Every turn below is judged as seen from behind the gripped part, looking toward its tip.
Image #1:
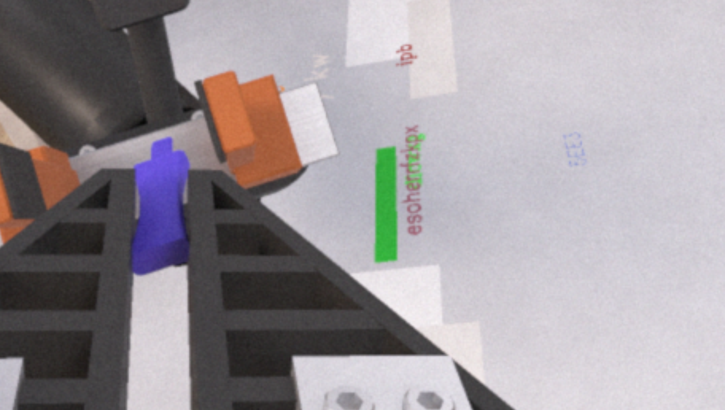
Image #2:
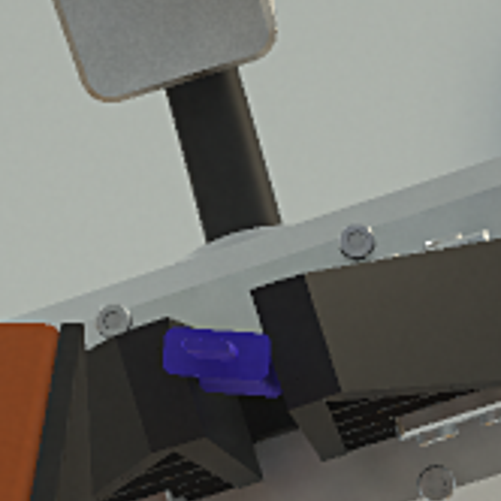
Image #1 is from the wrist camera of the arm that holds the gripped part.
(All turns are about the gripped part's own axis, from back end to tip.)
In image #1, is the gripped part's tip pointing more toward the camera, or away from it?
Away
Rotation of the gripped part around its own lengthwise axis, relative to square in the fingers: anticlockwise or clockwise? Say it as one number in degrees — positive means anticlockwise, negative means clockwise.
22.2
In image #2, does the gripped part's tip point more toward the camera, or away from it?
Toward
